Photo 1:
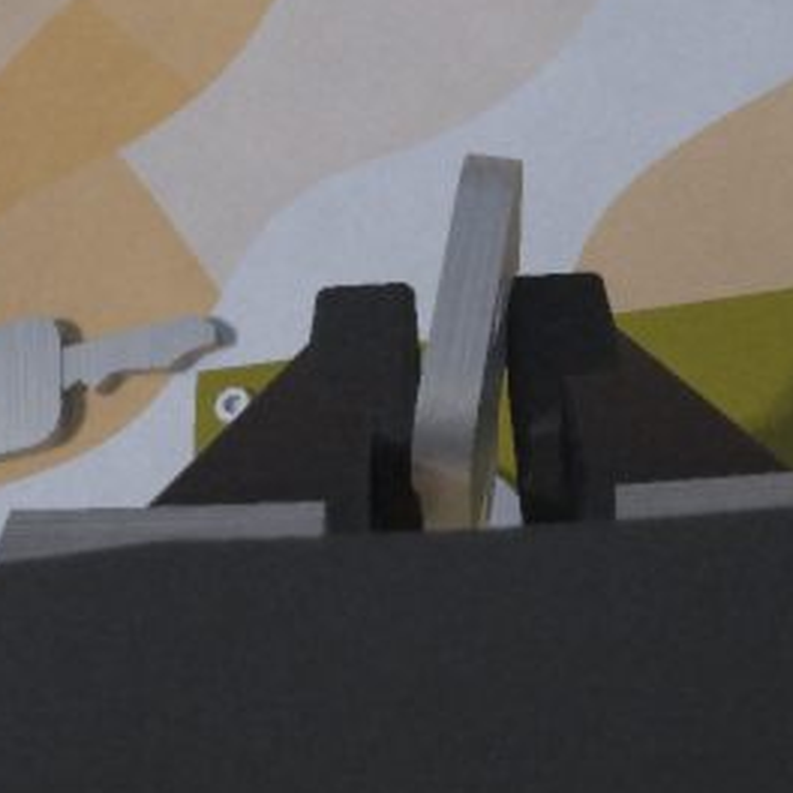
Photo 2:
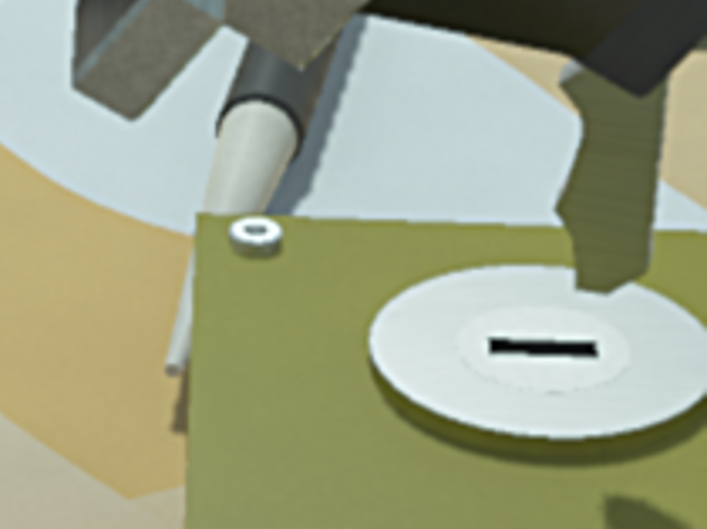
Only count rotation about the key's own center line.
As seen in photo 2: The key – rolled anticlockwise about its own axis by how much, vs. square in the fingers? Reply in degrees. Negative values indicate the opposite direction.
-12.2
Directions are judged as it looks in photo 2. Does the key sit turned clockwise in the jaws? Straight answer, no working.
yes
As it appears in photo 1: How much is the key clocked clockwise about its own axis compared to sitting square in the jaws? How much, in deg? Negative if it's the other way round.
12.2
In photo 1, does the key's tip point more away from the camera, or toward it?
away
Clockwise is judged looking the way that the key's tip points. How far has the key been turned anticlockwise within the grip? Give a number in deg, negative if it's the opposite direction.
-12.2
